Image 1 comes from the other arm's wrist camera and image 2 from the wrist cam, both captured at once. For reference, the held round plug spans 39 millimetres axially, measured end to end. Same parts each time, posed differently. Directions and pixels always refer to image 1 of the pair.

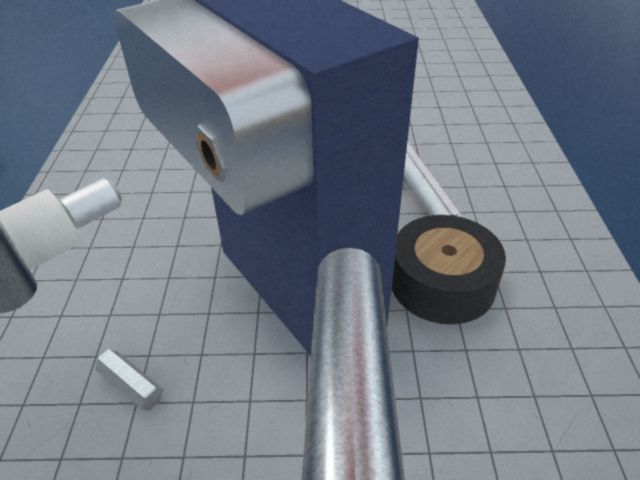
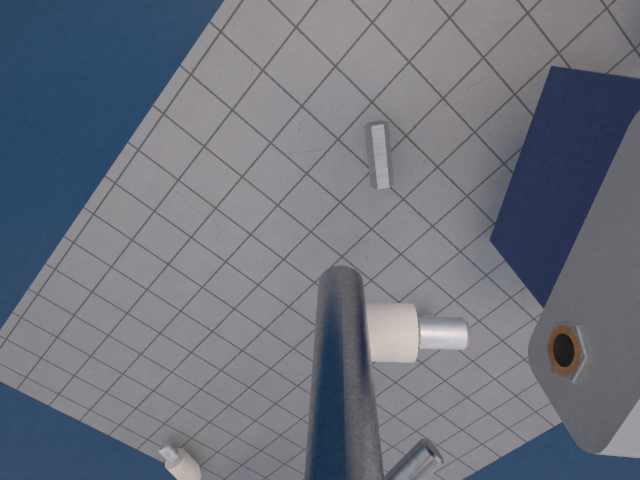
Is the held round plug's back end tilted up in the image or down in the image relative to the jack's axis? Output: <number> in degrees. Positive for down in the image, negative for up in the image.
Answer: 6
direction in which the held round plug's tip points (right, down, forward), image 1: [0.73, -0.49, 0.47]

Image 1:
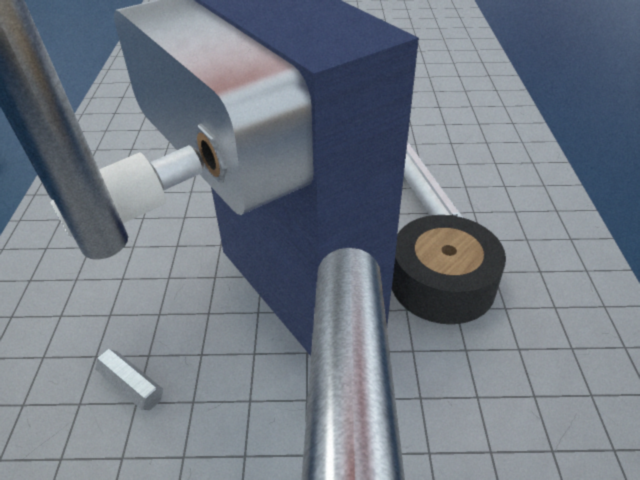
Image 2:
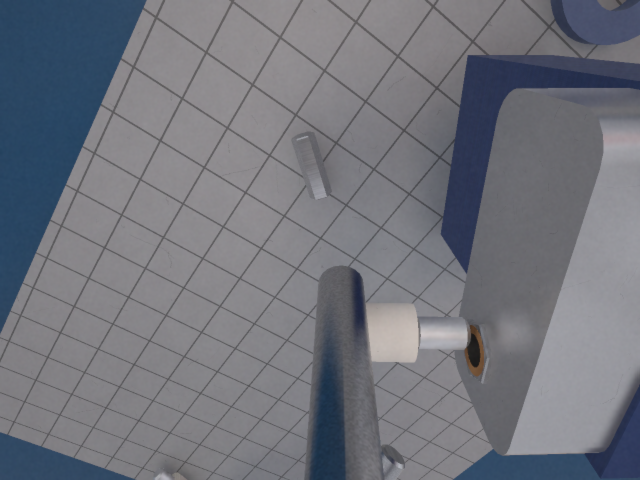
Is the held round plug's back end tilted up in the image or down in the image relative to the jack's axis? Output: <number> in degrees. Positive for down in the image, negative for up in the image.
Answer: 3
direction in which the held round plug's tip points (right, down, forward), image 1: [0.81, -0.45, 0.37]

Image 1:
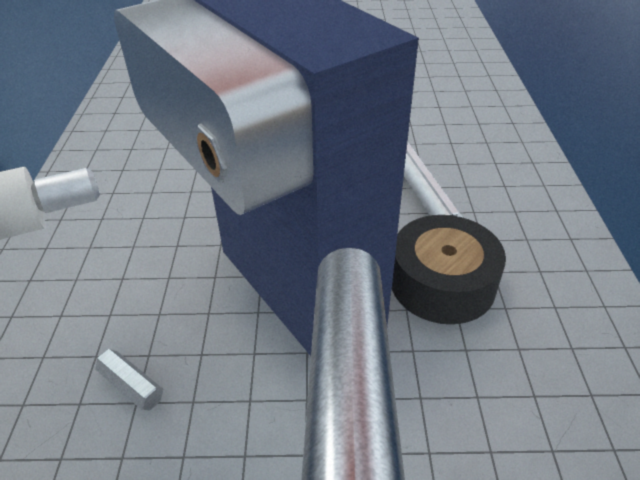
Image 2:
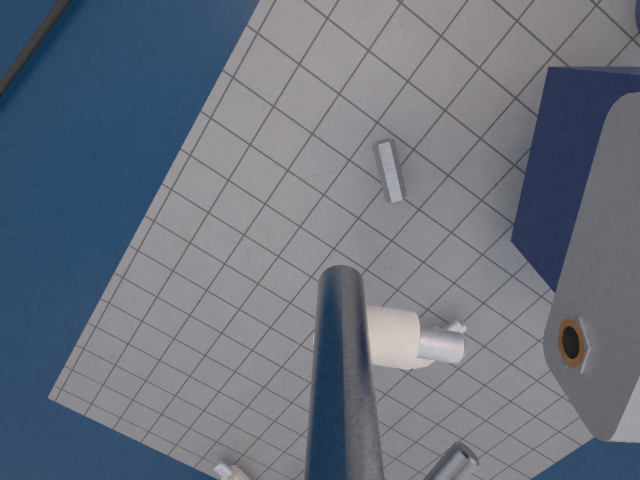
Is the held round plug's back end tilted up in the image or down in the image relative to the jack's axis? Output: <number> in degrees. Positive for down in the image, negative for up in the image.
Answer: -7
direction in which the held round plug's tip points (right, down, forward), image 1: [0.90, -0.28, 0.32]
